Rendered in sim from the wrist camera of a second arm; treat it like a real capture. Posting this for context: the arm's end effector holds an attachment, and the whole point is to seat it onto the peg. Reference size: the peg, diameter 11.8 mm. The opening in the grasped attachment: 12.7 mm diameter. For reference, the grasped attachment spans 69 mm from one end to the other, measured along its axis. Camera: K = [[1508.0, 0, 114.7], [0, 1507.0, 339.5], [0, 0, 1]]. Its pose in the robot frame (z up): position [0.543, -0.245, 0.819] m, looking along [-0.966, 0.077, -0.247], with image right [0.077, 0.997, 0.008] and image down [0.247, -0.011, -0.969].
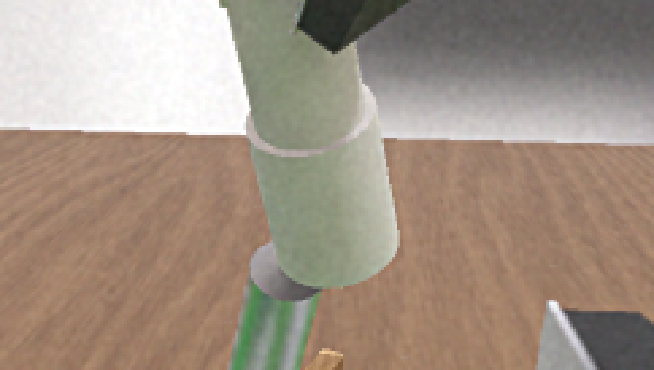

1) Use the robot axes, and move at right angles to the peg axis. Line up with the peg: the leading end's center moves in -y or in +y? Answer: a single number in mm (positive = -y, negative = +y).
6.3

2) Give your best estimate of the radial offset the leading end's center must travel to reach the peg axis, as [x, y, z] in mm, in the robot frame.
[-0.8, -6.3, 0.7]

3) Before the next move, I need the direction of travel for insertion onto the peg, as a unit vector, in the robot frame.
[-0.66, 0.00, -0.75]

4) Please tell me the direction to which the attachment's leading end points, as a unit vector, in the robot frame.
[-0.45, 0.30, -0.84]

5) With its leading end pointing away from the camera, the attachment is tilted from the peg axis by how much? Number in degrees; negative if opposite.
-6

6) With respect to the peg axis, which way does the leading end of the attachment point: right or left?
Right

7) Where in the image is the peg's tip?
(287, 270)

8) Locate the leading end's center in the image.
(337, 247)

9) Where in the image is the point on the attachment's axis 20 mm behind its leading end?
(315, 141)

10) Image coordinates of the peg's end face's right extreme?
(325, 280)

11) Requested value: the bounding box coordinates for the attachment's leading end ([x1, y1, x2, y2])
[277, 207, 399, 289]

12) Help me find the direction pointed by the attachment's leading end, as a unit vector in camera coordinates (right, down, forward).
[0.25, 0.70, 0.67]

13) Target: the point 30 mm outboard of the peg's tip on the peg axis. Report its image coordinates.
(321, 137)

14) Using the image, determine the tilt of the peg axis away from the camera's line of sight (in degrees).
38

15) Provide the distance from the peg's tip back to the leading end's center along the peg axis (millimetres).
7.0

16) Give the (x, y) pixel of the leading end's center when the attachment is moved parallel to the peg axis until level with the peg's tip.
(329, 275)

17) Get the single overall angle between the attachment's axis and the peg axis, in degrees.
21
